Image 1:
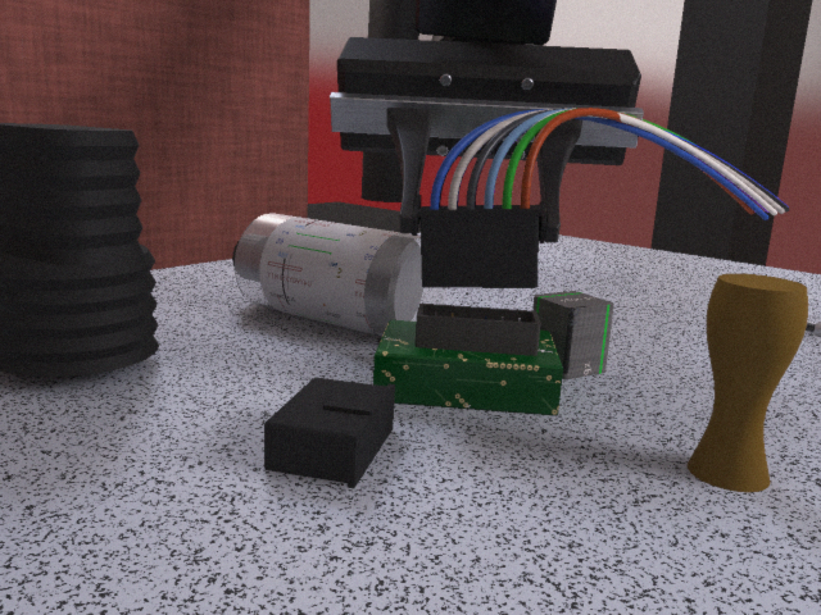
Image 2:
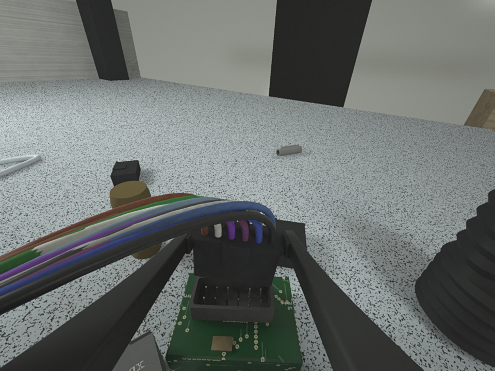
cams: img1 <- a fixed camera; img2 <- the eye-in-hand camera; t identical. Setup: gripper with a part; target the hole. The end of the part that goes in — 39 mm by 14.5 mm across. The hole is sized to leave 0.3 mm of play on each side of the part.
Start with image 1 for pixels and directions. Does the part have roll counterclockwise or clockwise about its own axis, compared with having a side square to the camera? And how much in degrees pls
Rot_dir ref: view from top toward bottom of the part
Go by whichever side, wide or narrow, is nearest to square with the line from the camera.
clockwise, 3.1 degrees
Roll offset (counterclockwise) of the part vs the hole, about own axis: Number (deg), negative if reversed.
-3.5
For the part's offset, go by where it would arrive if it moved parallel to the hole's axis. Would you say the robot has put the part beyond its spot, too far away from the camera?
No
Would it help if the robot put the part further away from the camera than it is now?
Yes
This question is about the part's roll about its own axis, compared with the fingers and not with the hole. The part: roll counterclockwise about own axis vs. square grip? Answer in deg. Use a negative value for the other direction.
-3.5
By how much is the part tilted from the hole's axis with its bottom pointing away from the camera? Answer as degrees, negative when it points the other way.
-0.2
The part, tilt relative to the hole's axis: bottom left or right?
right
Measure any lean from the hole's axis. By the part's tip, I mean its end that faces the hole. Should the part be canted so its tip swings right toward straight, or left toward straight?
Left
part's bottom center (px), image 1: [480, 283]
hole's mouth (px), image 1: [478, 313]
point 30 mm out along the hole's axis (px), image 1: [484, 229]
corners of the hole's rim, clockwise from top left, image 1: [424, 304], [532, 311], [535, 322], [421, 314]
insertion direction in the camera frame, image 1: [-0.05, 0.96, 0.26]
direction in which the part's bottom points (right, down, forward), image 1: [0.03, 0.97, 0.25]
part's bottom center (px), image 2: [234, 269]
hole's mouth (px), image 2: [233, 291]
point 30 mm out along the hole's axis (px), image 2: [233, 253]
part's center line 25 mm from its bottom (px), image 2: [238, 234]
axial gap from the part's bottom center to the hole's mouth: 12 mm
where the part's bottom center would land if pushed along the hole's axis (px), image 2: [234, 283]
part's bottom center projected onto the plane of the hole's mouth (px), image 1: [477, 316]
